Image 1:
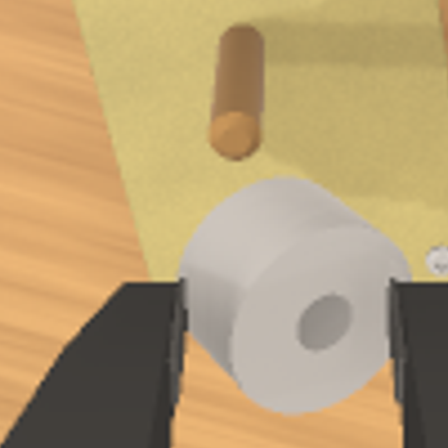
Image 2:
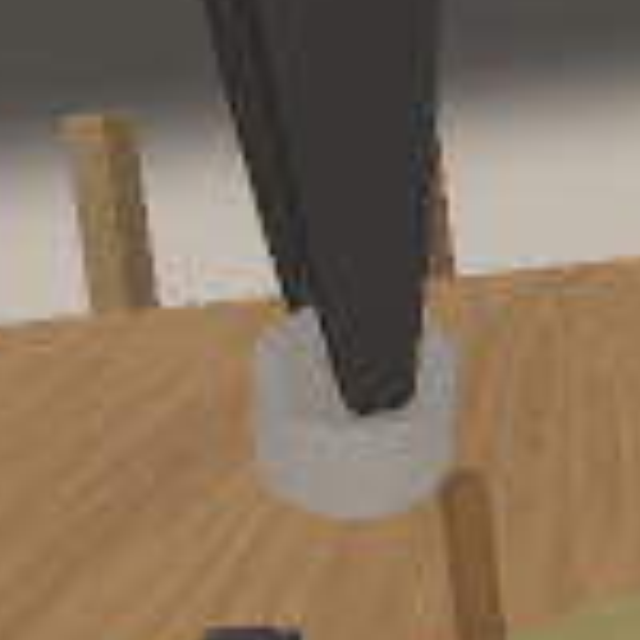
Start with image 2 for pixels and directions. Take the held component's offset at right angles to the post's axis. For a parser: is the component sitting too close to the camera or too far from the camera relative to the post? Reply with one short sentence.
It is too close to the camera.

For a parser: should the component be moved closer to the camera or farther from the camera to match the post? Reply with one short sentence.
It should be moved farther from the camera.

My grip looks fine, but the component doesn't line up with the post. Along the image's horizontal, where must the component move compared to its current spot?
To the right of it.

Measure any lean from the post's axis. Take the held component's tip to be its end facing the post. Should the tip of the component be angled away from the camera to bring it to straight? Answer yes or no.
no

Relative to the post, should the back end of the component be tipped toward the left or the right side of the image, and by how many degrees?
Toward the left side, 6.2 degrees
